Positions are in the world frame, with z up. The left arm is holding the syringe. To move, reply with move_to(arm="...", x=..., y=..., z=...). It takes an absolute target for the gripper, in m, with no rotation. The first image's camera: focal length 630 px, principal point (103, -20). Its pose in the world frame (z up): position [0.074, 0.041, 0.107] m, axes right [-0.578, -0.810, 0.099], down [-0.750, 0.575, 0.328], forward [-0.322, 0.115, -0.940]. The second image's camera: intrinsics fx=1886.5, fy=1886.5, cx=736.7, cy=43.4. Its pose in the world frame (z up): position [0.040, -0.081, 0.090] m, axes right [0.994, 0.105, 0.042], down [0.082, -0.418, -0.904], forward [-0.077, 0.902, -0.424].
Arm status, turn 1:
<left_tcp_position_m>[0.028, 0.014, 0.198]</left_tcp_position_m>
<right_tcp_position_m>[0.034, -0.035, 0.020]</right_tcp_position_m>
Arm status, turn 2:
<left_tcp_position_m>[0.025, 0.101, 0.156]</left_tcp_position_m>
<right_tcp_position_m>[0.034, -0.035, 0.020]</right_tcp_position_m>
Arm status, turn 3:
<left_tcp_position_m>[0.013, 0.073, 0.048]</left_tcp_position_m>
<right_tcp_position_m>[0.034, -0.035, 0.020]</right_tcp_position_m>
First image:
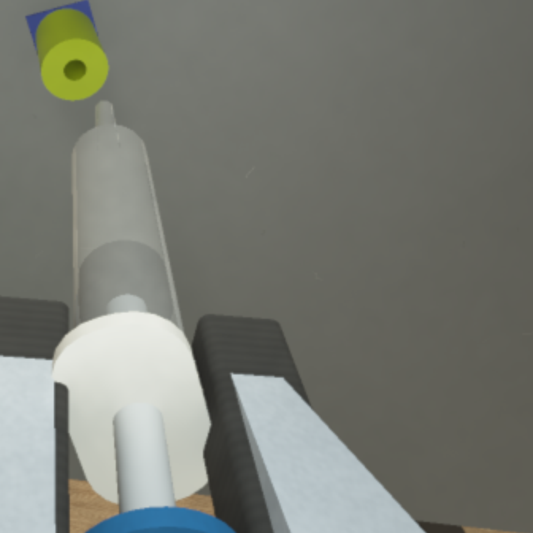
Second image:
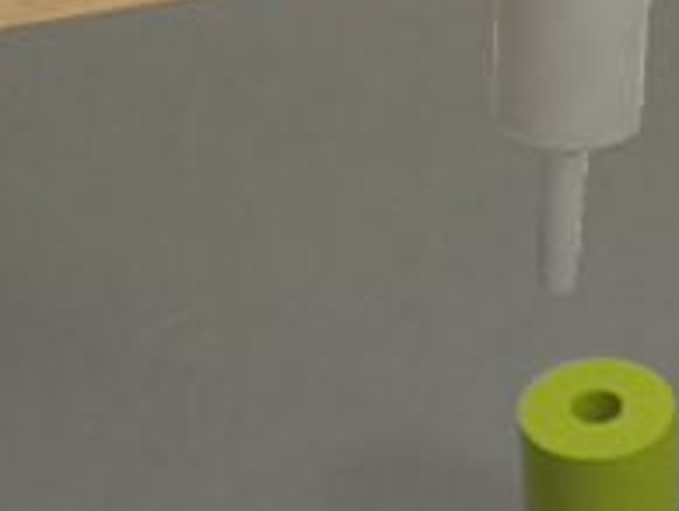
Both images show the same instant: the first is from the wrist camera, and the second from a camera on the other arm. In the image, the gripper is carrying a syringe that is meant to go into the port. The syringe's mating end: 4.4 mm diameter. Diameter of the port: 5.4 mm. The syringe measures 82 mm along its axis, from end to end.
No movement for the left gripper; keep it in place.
move_to(arm="left", x=0.013, y=0.073, z=0.048)
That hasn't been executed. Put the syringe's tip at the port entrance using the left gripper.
move_to(arm="left", x=0.016, y=0.077, z=0.031)
